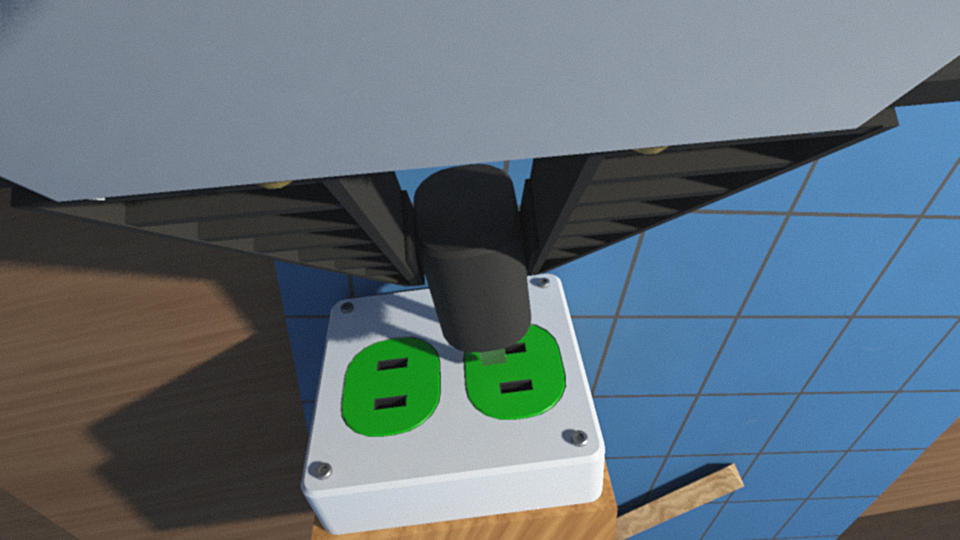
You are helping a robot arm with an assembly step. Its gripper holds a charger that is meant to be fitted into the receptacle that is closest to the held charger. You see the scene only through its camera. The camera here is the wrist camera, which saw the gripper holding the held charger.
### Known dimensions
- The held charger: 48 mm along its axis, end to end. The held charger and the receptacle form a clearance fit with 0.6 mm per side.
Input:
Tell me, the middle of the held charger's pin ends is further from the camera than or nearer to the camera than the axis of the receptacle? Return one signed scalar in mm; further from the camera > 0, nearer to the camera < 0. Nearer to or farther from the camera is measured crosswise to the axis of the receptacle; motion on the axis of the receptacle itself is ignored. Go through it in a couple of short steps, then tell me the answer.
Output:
Tip at [492, 343], receptacle at [513, 367]
Gap along the axis ≈ 4.0 mm
Pushed straight in, it lands at [493, 353]
Its miss has a component of 16.2 px further from the camera
Scale that way ≈ 2.89 px/mm
Offset = 16.2 / 2.89 = 5.6 mm
Final answer: 5.6
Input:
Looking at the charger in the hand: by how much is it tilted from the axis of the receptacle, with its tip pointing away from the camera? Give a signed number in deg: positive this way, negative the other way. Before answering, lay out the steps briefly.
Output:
Tip at [492, 343]
30 mm back along its center line: [476, 264]
If it were straight, that would be at [480, 257]
The difference has a component of 6.8 px nearer to the camera
At about 2.77 px/mm, that's 6.8 / 2.77 = 2.5 mm
Its back end leans asin(2.5 / 30) = 5° that way, so its tip points further from the camera
Final answer: 5
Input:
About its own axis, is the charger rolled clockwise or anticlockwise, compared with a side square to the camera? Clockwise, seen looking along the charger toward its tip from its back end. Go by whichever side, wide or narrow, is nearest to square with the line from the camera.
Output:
clockwise
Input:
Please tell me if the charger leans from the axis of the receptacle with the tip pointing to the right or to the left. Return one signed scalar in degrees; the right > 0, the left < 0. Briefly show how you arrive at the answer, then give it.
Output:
Tip at [492, 343]
30 mm back along its center line: [476, 264]
If it were straight, that would be at [480, 257]
The difference has a component of 4.9 px to the left
At about 4.33 px/mm, that's 4.9 / 4.33 = 1.1 mm
Its back end leans asin(1.1 / 30) = 2° that way, so its tip points to the right
Final answer: 2
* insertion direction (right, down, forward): [0.09, 0.75, 0.65]
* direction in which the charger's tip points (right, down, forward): [0.12, 0.69, 0.71]
